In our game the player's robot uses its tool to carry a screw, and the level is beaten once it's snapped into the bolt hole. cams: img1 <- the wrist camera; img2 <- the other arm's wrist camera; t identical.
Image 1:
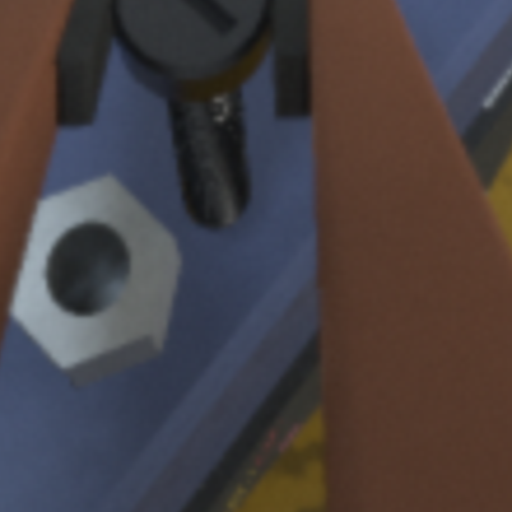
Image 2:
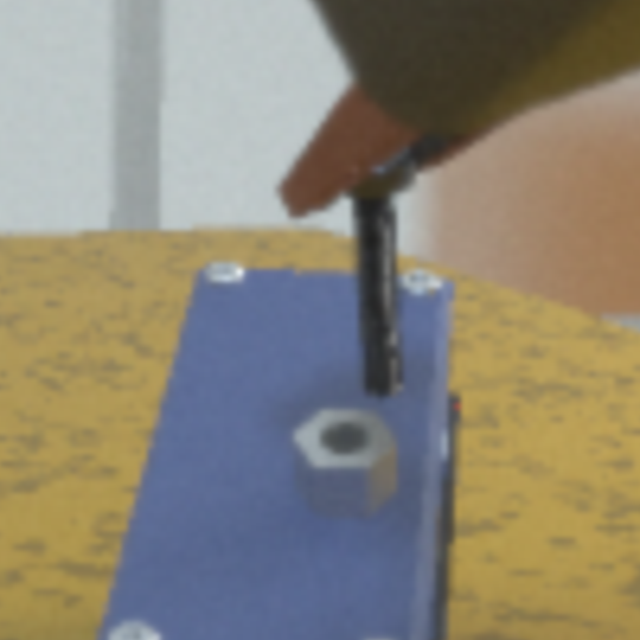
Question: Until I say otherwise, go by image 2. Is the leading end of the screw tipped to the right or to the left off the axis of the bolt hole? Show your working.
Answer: Leading end at x=383, y=388
30 mm back along its center line: x=373, y=197
If it were straight, that would be at x=385, y=207
The difference has a component of 12.1 px to the left
At about 7.52 px/mm, that's 12.1 / 7.52 = 1.6 mm
Its back end leans asin(1.6 / 30) = 3° that way, so its leading end points to the right
Answer: Right

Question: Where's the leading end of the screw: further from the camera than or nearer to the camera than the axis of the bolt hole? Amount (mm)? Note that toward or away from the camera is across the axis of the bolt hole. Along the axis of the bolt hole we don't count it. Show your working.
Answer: Image 2: leading end at x=383, y=388, bolt hole at x=345, y=438
Image 1: leading end at x=216, y=194, bolt hole at x=87, y=268
Let g be the gap along the axis, d the offset away from image 2's camera, and s the offset to the right in image 2
s ≈ 5.3 mm
In image 2 it looks 7.1 mm out along the axis: 0.79 g + 0.62 d - 0.01 s = 7.1
In image 1 it looks 11.8 mm across the axis (right is positive): 0.94 d + 0.33 s = 11.8
Solving: g = 0.7 mm, d = 10.7 mm
Answer: 10.7 mm further

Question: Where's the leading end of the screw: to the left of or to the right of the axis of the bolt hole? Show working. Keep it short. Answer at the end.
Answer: Leading end at x=383, y=388, bolt hole at x=345, y=438
Gap along the axis ≈ 0.7 mm
Pushed straight in, it lands at x=383, y=392
Its miss has a component of 37.7 px to the right
Scale that way ≈ 7.15 px/mm
Offset = 37.7 / 7.15 = 5.3 mm
Answer: Right

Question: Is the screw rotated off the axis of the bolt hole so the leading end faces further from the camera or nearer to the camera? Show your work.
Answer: If it were straight, the screw would be seen about 53° from end-on
It's seen about 59° from end-on
Its back end leans 59 - 53 = 6° further from the camera, so its leading end points nearer to the camera
Answer: Nearer
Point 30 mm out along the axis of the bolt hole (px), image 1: x=34, y=168
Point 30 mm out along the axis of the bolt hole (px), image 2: x=344, y=254
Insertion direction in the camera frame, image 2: [0.03, 0.76, 0.65]
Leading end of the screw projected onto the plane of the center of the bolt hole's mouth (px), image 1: x=217, y=196

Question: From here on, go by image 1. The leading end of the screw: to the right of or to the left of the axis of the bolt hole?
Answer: Right

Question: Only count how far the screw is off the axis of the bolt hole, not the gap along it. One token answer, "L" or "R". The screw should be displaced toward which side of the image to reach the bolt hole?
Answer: L
